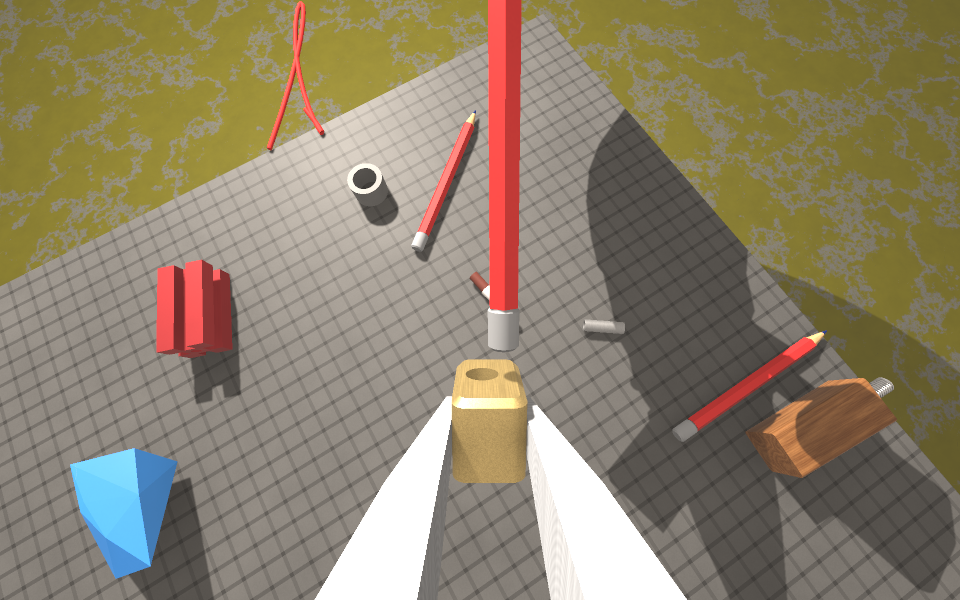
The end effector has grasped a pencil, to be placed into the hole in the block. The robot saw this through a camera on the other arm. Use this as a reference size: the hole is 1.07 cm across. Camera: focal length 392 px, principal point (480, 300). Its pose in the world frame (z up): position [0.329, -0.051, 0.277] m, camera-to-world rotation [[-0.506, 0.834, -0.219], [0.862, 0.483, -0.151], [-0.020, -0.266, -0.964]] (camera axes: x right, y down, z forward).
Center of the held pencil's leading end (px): (503, 347)
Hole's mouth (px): (482, 373)
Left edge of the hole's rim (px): (465, 373)
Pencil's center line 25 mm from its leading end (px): (503, 267)
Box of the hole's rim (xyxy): [465, 368, 498, 380]
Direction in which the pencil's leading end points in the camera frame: [0.01, 0.97, 0.23]
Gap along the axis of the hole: 10.2 mm
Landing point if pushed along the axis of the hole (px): (503, 378)
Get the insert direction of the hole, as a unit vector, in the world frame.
[0.78, 0.44, -0.45]
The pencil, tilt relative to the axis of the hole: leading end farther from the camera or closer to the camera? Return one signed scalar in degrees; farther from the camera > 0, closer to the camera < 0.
2
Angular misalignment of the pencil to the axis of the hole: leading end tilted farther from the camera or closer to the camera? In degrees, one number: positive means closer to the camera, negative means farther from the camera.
-2
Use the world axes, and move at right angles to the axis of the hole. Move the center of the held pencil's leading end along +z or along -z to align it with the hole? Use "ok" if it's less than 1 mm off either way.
-z
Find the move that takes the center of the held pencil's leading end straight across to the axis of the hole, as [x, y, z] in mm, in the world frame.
[1.7, -6.6, -3.6]
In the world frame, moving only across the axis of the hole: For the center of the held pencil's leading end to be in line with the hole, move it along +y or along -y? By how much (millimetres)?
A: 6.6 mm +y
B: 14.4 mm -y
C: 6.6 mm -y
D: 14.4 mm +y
C
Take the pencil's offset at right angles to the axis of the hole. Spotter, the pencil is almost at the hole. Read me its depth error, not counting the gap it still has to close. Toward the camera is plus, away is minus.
+4.0 mm
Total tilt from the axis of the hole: 2°
